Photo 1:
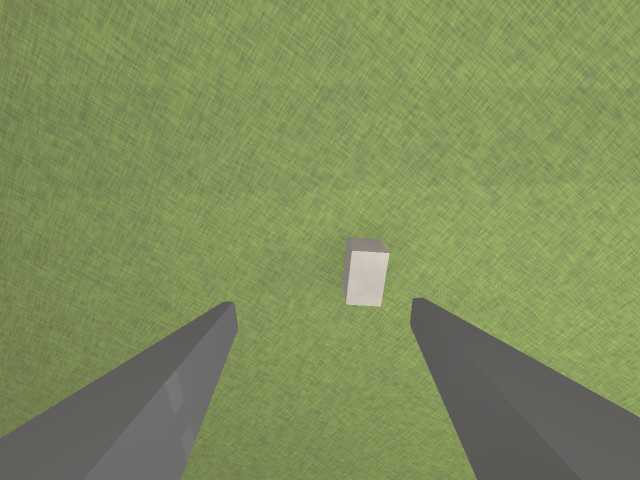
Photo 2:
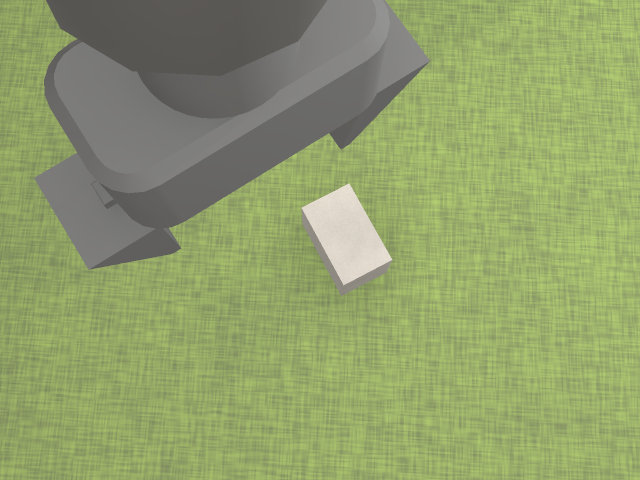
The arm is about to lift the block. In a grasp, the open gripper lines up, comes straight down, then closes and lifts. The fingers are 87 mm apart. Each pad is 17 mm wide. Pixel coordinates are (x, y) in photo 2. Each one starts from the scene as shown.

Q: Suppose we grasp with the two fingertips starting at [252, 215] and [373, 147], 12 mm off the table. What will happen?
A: The fingers miss it, and close on air.

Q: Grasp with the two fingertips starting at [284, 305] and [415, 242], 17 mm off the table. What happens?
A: It's held firmly, and lifts cleanly.

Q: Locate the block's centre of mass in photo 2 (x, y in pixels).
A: [345, 241]
